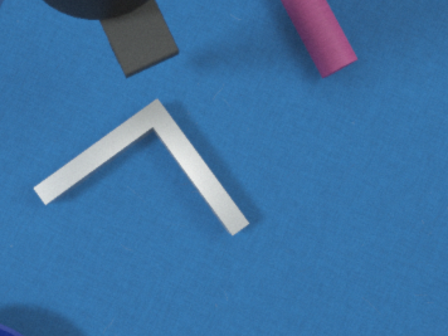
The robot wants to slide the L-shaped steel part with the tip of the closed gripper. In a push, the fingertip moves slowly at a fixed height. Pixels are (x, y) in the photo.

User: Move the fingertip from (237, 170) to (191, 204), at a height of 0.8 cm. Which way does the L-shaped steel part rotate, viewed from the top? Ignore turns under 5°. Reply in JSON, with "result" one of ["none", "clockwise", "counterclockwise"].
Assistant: {"result": "clockwise"}
